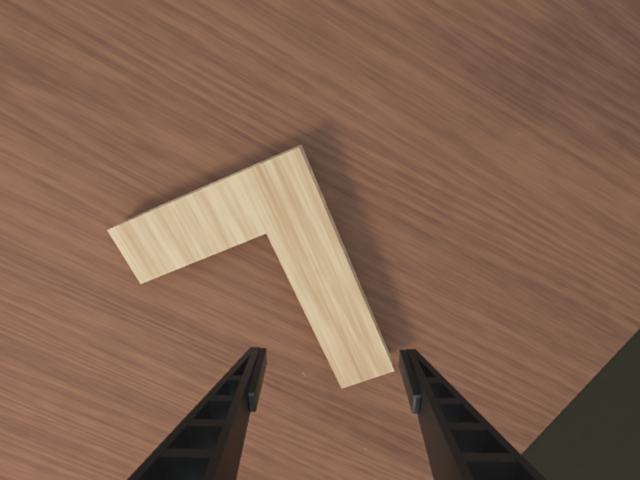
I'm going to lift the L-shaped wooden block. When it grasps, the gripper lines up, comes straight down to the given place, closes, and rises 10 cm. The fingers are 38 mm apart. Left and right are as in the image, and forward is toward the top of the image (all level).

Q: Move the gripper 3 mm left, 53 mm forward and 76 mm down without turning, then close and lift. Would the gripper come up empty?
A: Yes.

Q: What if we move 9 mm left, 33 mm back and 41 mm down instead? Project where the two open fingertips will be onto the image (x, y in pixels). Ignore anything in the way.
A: (263, 362) and (354, 363)

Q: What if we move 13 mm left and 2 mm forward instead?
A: (220, 348) and (352, 350)

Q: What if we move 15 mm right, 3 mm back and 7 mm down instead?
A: (317, 351) and (441, 352)

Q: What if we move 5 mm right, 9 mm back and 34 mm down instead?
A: (294, 321) and (395, 322)
